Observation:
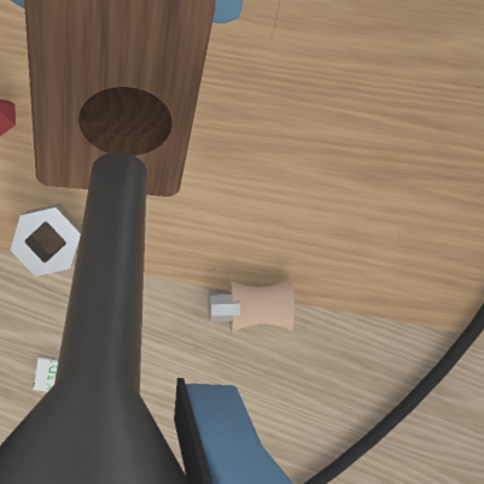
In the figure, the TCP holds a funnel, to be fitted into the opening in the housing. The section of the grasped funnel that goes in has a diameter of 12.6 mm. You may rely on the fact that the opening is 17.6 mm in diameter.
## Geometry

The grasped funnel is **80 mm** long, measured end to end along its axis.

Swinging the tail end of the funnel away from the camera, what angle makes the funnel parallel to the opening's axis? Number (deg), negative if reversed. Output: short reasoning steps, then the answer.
If it were straight, the funnel would be seen about 48° from end-on
It's seen about 48° from end-on
Its tail end leans 48 - 48 = 0°
Answer: 0

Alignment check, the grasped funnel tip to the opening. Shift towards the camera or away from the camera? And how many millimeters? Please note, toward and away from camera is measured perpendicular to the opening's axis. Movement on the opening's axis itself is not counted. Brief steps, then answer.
Tip at x=119, y=171, opening at x=124, y=123
Gap along the axis ≈ 10.5 mm
Pushed straight in, it lands at x=123, y=130
Its miss has a component of 7.3 px away from the camera
Scale that way ≈ 3.86 px/mm
Offset = 7.3 / 3.86 = 1.9 mm
Answer: Towards, 1.9 mm

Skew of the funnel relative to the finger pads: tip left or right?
Right
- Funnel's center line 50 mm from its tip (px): x=91, y=436
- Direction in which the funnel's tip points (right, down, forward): [0.11, -0.81, 0.57]
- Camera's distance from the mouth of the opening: 13.1 cm
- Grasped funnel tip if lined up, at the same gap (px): x=120, y=164
